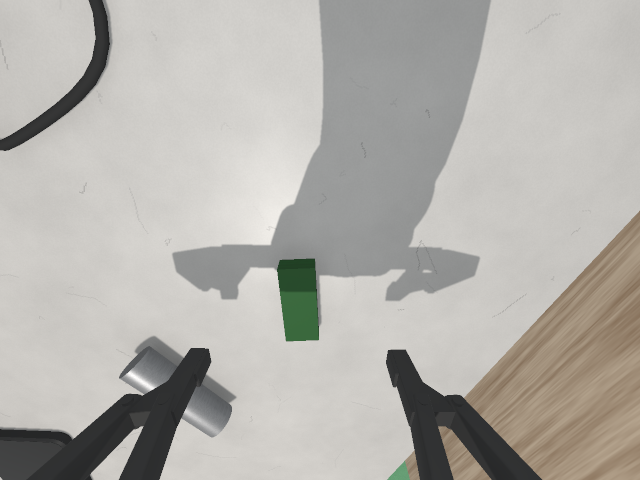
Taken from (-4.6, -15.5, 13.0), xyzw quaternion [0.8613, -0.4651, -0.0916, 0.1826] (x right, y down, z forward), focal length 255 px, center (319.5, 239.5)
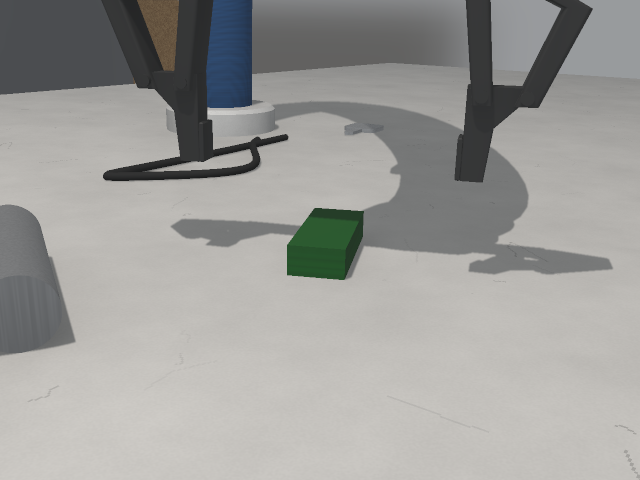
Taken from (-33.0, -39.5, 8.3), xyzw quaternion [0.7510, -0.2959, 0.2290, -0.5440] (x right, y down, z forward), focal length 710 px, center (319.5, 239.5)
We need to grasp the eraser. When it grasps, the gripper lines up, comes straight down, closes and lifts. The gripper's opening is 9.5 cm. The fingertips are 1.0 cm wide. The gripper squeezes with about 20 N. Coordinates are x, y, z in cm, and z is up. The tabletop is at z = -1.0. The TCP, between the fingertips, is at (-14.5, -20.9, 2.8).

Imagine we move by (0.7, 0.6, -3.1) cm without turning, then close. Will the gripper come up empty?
No.

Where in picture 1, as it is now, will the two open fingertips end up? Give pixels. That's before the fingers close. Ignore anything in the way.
(225, 304) and (374, 305)

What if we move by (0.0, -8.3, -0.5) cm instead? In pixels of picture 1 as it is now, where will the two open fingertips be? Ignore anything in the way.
(337, 400) and (485, 400)

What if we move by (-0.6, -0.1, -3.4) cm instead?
(227, 319) and (369, 320)
